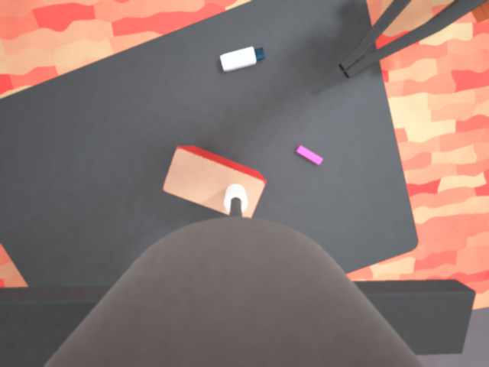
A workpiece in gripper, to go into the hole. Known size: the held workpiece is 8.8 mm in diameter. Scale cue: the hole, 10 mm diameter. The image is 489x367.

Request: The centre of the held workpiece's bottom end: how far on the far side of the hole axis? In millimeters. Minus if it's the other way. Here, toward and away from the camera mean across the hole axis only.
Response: -1.4
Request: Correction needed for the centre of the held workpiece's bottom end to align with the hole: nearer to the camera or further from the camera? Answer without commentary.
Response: Further
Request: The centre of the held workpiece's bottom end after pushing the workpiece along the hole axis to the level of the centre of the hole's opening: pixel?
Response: (235, 201)
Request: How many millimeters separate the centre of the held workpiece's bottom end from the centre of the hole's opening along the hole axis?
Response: Can't tell exactly at this size: about 0 to 14 mm. A closer look would settle it.
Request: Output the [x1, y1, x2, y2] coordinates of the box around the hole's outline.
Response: [229, 197, 241, 209]
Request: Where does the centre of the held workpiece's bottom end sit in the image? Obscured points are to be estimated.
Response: (235, 205)
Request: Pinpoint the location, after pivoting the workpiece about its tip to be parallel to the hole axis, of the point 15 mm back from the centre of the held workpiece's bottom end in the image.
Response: (235, 211)
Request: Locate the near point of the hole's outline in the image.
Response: (235, 197)
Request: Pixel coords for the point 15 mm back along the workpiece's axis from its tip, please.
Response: (235, 211)
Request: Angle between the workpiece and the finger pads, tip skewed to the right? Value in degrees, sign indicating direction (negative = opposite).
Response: 0
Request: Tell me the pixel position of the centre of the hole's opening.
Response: (235, 203)
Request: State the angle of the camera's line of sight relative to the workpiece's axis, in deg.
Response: 16
